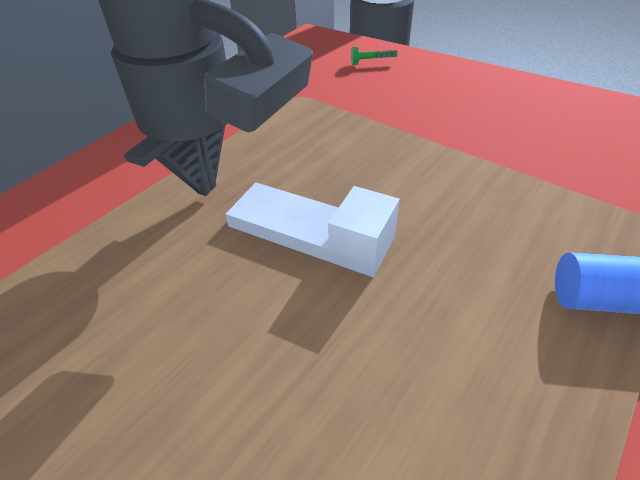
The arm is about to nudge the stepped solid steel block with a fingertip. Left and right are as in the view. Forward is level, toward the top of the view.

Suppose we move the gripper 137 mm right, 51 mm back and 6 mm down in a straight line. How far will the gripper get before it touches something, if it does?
About 28 mm
